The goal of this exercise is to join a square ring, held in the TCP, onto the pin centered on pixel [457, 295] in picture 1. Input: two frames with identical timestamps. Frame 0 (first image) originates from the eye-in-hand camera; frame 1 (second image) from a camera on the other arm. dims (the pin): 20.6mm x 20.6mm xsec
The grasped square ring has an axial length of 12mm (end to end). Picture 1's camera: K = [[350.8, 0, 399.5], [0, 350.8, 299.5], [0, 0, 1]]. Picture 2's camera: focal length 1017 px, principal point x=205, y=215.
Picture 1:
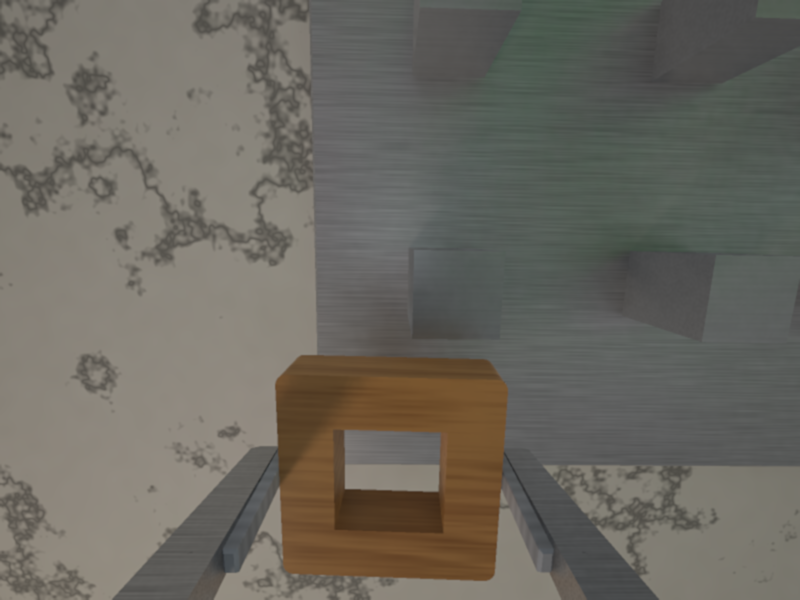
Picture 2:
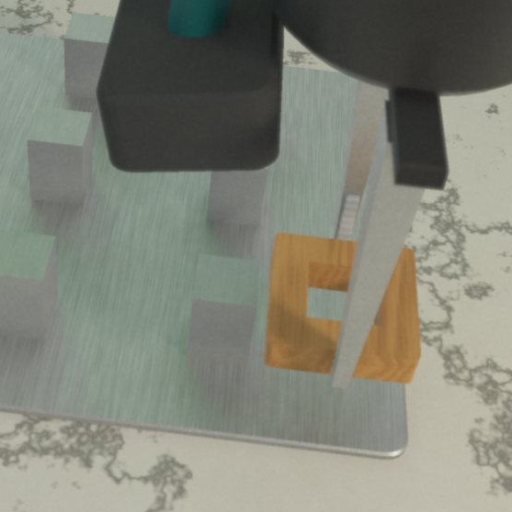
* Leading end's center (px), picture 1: x=392, y=447
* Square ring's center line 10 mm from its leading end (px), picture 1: x=390, y=475
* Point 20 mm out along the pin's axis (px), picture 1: x=478, y=313
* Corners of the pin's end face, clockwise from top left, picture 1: x=414, y=249, x=505, y=251, x=499, y=339, x=412, y=338
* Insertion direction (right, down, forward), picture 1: [-0.02, -0.17, 0.99]
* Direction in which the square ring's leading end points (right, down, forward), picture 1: [0.02, -0.17, 0.99]
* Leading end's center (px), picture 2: x=338, y=318
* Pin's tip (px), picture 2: x=227, y=279
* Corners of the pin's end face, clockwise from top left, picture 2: x=199, y=253, x=260, y=261, x=257, y=306, x=192, y=298
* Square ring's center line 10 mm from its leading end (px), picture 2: x=343, y=297
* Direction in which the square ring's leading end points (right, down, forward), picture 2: [-0.07, 0.70, 0.71]
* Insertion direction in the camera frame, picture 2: [-0.08, 0.73, 0.68]
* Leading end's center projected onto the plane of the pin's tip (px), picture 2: x=335, y=326
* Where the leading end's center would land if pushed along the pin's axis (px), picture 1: x=392, y=437
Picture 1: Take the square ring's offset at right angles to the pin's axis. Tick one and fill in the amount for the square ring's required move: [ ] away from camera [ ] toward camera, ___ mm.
Toward camera, 31 mm
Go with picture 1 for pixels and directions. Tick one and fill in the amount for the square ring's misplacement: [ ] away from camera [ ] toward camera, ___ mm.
Away from camera, 31 mm
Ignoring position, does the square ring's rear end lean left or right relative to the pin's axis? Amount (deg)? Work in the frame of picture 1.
2° left
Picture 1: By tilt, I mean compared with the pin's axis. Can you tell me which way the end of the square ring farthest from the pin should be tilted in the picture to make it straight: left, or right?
Right
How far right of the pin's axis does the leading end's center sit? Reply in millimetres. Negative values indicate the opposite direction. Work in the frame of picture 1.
-23
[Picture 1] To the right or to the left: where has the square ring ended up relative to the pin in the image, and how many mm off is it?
To the left, 23 mm
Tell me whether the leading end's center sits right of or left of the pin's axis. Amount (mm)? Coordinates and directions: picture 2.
37 mm right
